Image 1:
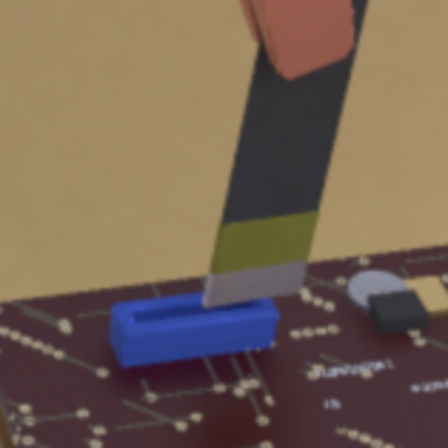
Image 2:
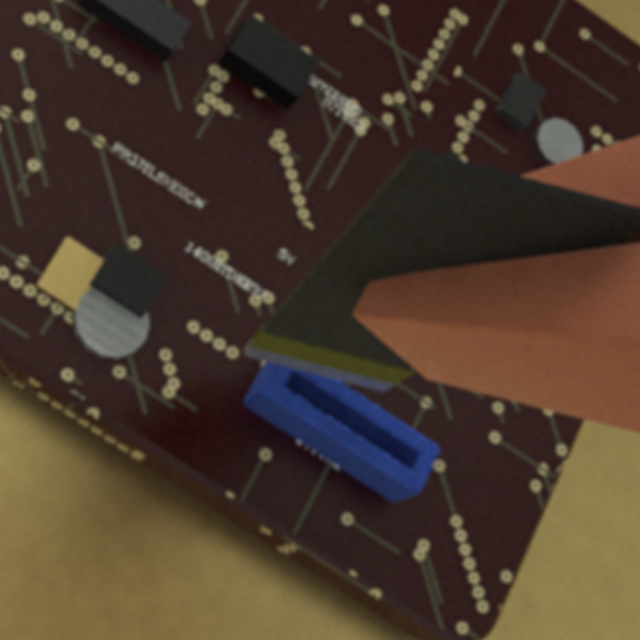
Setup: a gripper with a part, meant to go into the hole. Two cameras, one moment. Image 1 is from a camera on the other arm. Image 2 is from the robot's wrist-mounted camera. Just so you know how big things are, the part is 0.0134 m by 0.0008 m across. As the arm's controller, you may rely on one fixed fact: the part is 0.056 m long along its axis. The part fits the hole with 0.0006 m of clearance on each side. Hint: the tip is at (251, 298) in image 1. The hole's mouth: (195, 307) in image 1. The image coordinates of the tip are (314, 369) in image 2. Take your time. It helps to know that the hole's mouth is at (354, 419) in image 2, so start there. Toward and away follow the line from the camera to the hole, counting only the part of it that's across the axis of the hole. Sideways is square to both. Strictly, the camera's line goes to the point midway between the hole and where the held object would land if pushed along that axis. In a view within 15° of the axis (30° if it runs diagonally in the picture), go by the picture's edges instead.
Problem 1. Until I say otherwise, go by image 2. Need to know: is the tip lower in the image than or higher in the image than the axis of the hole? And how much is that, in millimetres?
5.8 mm higher
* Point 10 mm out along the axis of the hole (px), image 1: (205, 236)
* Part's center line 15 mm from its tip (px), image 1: (279, 174)
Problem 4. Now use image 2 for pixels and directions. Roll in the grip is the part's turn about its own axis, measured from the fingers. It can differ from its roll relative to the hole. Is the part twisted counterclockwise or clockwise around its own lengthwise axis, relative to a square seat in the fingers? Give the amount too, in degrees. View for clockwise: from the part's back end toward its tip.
16° counterclockwise
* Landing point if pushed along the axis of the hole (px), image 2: (307, 373)
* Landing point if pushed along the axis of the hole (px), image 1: (250, 308)
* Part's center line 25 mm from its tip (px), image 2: (383, 310)
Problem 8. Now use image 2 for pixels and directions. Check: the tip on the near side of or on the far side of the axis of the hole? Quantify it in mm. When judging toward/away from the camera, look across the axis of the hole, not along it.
1.9 mm to the near side
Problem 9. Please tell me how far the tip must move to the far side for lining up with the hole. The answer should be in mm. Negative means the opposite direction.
1.9
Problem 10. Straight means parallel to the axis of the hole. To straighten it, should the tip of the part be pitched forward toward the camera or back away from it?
The tip should be pitched forward toward the camera.
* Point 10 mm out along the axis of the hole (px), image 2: (405, 393)
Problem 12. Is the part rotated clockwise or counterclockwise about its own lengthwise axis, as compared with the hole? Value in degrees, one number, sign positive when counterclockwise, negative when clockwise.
16
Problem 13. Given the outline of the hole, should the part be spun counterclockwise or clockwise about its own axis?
Clockwise
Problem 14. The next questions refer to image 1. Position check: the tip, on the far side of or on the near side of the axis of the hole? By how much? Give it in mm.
1.2 mm to the far side
